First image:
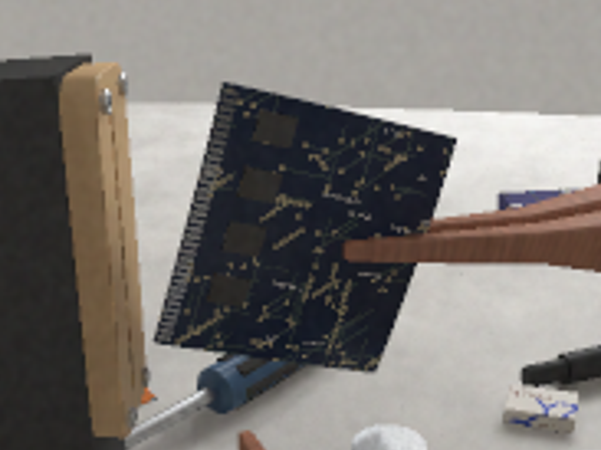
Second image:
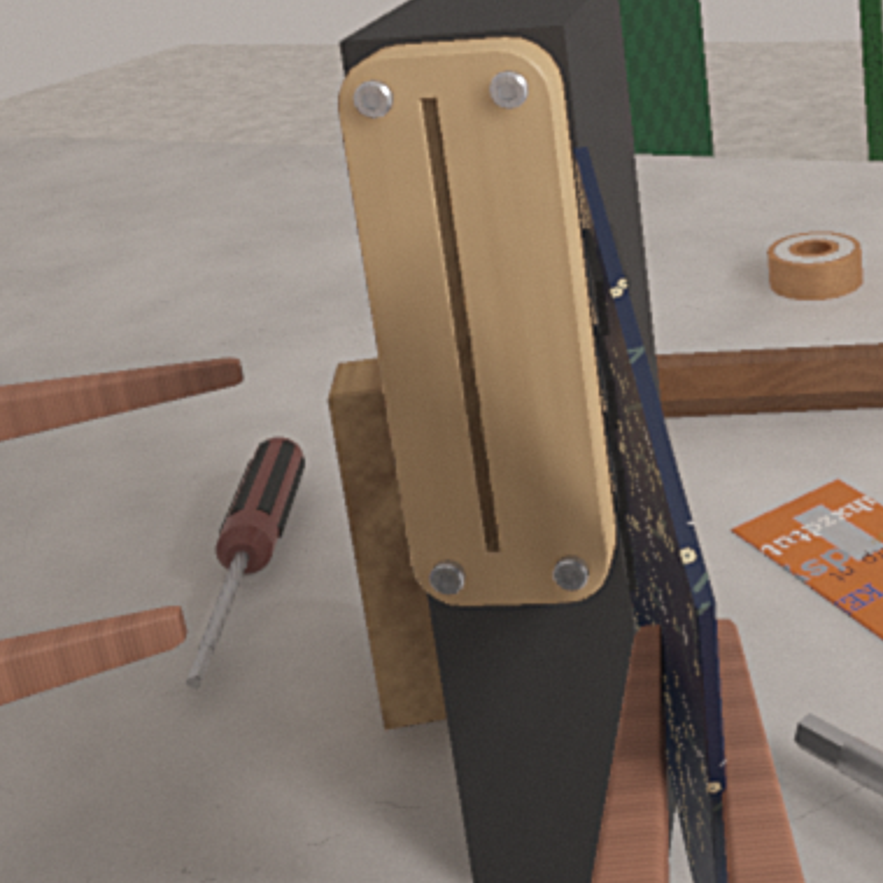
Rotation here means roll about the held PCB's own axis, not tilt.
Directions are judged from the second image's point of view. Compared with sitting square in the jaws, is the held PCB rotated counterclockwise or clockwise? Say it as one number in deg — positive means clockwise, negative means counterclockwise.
1
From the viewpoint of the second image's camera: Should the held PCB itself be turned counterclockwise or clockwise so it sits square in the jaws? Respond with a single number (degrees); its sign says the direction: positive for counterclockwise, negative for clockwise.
1
